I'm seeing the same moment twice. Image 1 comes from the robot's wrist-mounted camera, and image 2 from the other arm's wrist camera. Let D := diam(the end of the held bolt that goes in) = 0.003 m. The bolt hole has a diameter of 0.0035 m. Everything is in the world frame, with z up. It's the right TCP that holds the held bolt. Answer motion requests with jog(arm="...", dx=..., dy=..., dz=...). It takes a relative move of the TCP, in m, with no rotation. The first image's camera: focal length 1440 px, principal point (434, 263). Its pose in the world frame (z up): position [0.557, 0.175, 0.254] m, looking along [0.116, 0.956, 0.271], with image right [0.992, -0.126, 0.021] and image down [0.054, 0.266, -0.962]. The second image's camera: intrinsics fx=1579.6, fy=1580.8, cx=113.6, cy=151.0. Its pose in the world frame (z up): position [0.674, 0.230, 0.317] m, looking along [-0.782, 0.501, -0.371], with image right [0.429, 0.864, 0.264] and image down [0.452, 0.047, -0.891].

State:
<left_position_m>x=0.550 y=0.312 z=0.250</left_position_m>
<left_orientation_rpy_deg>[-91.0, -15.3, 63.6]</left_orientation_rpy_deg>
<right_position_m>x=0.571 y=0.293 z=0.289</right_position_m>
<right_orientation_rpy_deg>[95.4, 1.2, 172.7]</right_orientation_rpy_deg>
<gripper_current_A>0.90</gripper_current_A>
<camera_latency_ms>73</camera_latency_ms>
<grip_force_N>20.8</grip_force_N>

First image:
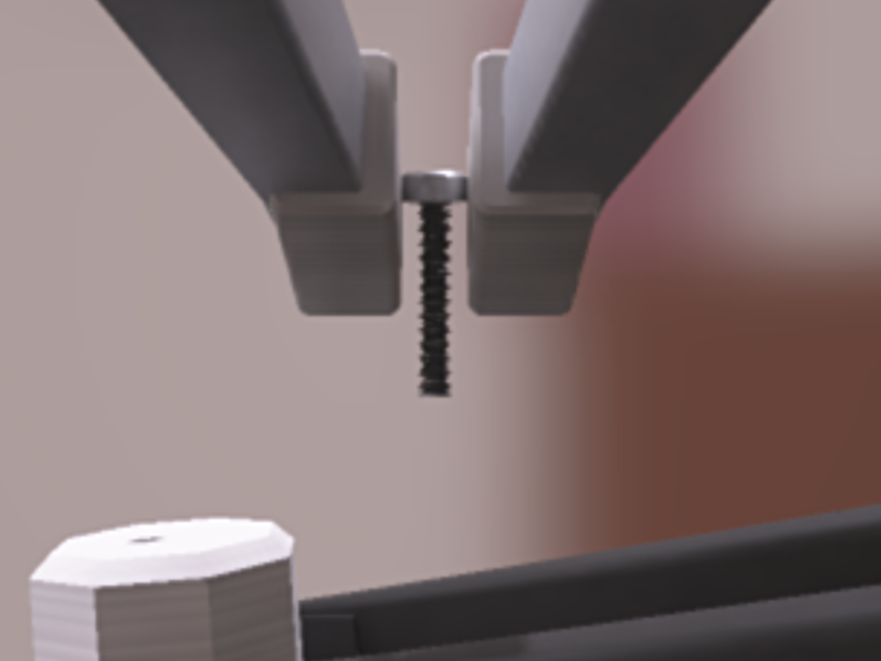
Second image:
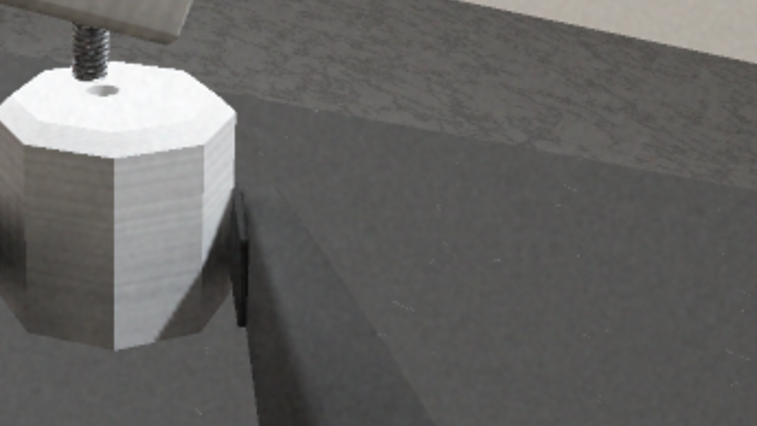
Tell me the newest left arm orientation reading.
[-91.0, -15.3, 63.6]
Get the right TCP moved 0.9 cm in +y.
jog(arm="right", dx=0.000, dy=0.009, dz=0.000)
